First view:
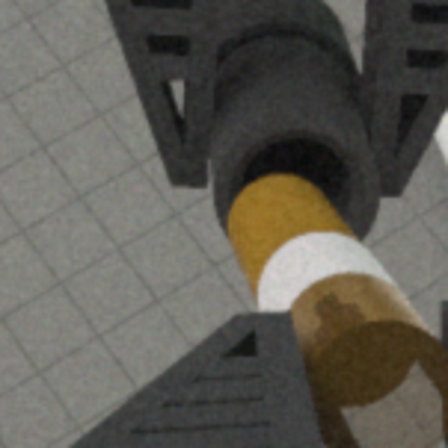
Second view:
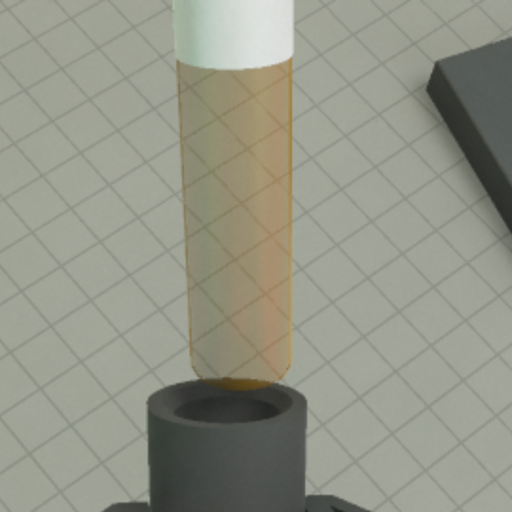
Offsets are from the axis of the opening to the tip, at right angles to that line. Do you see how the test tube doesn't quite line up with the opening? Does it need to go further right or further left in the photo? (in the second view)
It needs to go further left.

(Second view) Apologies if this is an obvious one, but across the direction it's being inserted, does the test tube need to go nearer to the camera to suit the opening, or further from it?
nearer

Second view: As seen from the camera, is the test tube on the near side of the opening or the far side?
far

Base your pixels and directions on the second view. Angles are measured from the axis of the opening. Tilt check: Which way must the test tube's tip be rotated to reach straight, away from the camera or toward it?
The tip must be rotated 10.2° toward the camera.

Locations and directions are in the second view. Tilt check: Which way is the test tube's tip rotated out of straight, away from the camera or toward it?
The tip is rotated 10.2° away from the camera.
